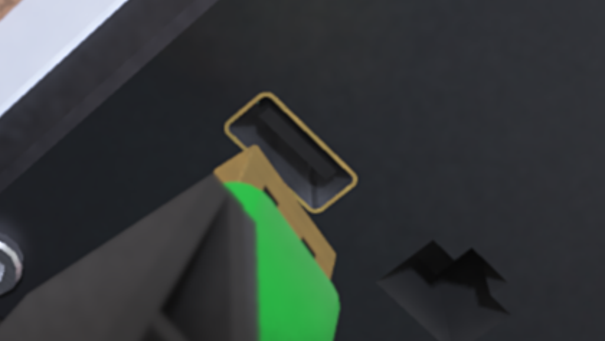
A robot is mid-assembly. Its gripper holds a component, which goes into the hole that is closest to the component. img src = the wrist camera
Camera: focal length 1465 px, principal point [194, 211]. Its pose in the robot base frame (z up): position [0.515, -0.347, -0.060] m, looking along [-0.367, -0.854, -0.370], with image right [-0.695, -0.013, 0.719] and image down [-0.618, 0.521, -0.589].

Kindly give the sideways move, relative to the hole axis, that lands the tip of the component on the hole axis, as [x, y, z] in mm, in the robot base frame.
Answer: [-3.8, 0.0, -0.9]

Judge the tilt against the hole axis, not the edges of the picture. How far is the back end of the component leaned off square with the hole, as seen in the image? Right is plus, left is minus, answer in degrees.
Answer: -8°

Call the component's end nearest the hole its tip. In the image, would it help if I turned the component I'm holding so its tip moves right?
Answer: No

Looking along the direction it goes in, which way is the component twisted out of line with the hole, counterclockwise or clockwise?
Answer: It's twisted 7° clockwise out of line.

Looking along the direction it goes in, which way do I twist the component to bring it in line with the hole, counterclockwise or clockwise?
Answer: Twist it 7° counterclockwise.

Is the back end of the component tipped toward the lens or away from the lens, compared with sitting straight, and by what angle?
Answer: Toward the lens, 11°

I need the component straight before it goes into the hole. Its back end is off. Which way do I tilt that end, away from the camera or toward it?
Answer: Away from the camera.

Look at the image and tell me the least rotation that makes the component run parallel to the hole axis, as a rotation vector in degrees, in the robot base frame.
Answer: [0, 0, 13]

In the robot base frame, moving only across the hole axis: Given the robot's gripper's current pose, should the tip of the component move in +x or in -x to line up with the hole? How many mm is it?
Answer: -x, 4 mm

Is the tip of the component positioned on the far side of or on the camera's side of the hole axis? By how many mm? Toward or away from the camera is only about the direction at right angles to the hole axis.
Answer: camera's side, 4 mm

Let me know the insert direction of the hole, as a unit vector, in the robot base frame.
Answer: [-0.01, -1.00, 0.00]

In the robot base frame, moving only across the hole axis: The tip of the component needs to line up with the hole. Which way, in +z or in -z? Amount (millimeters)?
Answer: -z, 1 mm

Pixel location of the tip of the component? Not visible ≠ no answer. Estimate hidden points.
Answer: [275, 212]

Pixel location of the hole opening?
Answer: [291, 153]

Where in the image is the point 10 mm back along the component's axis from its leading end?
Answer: [259, 258]

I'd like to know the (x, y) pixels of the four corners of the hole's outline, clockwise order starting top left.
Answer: [225, 127], [266, 93], [356, 179], [315, 211]

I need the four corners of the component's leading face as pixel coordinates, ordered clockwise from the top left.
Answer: [213, 170], [256, 142], [337, 255], [294, 281]

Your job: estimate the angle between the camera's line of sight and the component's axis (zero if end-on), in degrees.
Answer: 22°

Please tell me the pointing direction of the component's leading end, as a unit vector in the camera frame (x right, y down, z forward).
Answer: [0.18, -0.35, 0.92]

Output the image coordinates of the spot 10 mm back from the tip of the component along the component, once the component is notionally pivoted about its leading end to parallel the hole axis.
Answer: [279, 278]

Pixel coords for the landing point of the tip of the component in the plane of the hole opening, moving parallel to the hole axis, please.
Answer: [270, 122]
